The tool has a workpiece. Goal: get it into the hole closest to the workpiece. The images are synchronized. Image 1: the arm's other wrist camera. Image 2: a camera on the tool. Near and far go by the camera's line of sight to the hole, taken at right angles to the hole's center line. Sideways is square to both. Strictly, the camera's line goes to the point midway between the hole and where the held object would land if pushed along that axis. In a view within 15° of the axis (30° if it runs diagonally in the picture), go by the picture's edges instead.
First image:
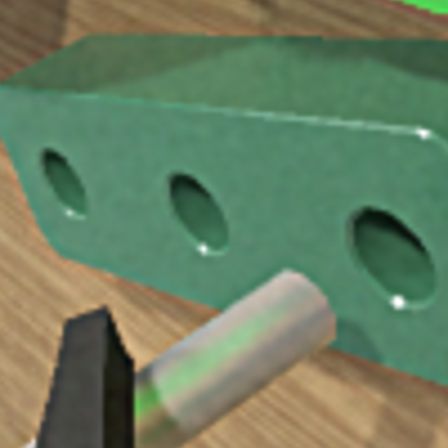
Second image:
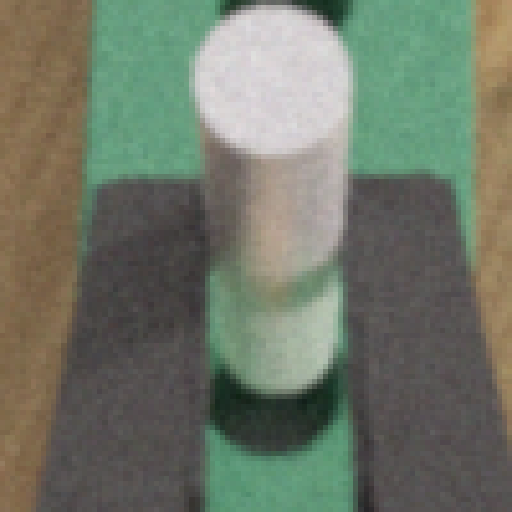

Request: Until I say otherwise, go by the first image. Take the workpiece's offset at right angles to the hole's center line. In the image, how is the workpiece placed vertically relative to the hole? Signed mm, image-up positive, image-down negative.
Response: +1 mm

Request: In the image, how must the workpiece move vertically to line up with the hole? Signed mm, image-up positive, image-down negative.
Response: -1 mm

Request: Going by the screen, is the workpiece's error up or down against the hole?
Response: The error is up on the screen.
